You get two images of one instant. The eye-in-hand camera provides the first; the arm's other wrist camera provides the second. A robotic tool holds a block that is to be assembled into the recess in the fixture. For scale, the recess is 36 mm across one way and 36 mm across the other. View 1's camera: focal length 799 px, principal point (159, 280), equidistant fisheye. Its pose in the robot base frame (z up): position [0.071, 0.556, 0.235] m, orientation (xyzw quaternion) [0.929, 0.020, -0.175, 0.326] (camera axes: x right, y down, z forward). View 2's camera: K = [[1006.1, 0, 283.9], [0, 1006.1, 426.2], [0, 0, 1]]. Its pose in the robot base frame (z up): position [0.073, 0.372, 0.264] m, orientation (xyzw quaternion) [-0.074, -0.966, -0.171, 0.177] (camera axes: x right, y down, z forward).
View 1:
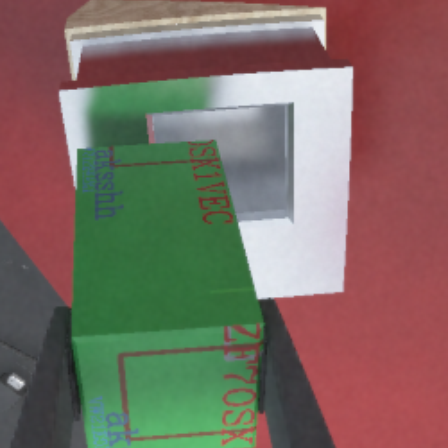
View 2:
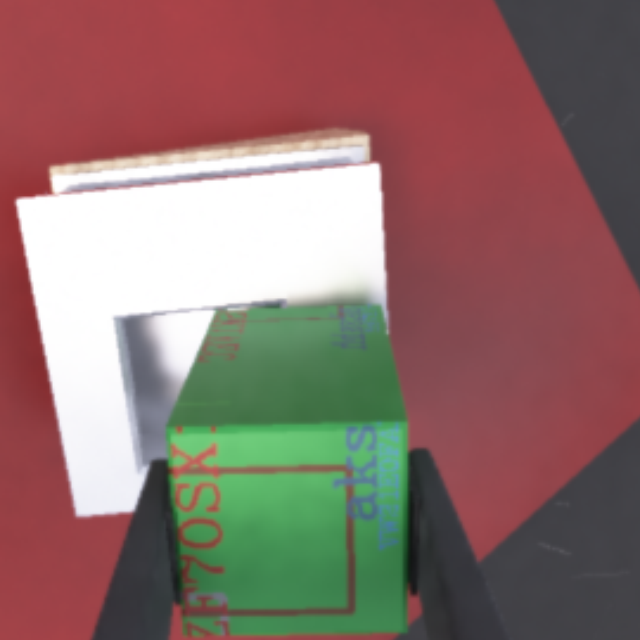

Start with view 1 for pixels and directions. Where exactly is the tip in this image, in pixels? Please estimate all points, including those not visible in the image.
(149, 200)

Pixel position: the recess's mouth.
(223, 171)

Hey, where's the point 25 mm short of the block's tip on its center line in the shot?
(155, 256)

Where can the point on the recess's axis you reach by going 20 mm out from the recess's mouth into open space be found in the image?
(230, 210)

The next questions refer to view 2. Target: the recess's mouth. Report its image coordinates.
(209, 389)

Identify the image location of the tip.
(300, 385)

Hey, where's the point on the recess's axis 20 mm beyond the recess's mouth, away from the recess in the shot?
(203, 421)

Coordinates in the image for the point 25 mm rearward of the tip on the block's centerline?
(297, 425)

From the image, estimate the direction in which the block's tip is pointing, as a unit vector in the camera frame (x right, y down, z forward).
[0.04, -0.35, 0.94]

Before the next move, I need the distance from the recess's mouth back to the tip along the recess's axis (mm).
9

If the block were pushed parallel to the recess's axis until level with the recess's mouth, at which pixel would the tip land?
(299, 373)

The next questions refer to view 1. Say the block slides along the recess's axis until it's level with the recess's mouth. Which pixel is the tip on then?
(149, 184)

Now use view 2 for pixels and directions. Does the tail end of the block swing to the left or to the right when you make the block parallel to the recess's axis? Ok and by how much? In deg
3 degrees right

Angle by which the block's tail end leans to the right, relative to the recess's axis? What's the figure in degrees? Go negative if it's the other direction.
-3

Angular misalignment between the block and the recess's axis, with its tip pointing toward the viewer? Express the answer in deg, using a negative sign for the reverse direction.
0

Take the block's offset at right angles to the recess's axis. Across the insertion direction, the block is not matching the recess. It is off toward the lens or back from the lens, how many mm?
Toward the lens, 5 mm.

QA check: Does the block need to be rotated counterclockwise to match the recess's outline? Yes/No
Yes
